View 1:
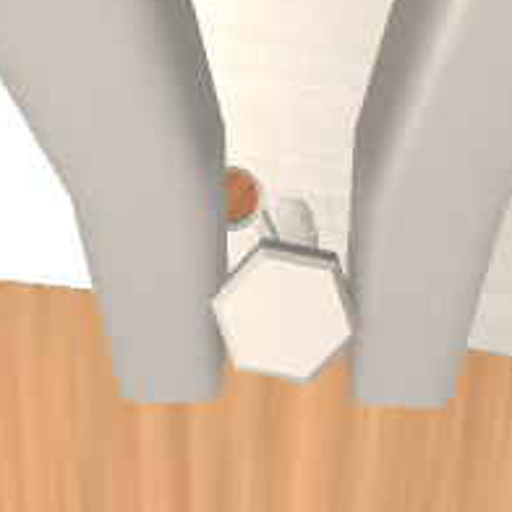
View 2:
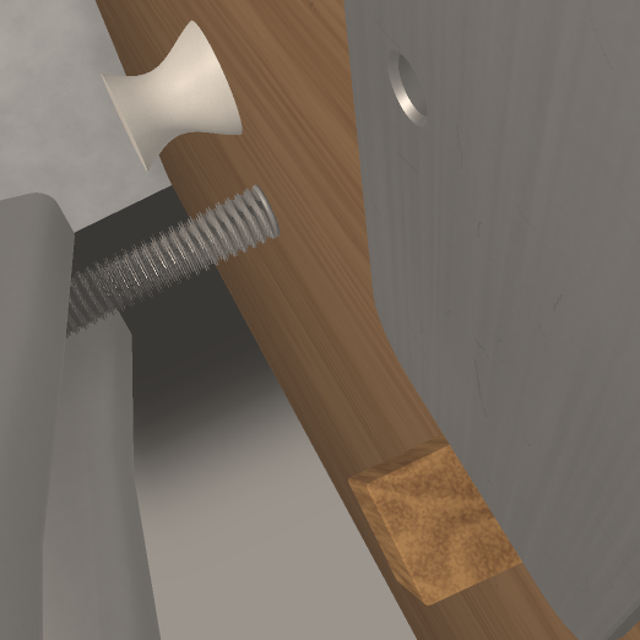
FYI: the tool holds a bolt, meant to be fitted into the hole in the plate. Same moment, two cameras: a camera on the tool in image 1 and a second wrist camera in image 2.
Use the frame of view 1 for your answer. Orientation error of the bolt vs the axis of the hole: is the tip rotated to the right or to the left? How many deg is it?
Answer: 0°
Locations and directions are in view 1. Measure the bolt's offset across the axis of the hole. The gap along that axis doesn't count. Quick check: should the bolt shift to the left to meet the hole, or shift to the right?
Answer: It should shift to the left.
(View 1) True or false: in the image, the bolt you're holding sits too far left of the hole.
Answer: False
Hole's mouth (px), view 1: (230, 198)
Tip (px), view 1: (287, 224)
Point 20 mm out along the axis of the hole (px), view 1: (219, 231)
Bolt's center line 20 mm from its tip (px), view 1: (286, 268)
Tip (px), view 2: (268, 209)
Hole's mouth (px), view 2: (406, 88)
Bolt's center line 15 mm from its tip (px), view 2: (135, 274)
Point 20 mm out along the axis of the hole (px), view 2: (218, 180)
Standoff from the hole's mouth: 16.2 mm
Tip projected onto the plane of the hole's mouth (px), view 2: (413, 139)
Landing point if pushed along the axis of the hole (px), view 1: (288, 198)
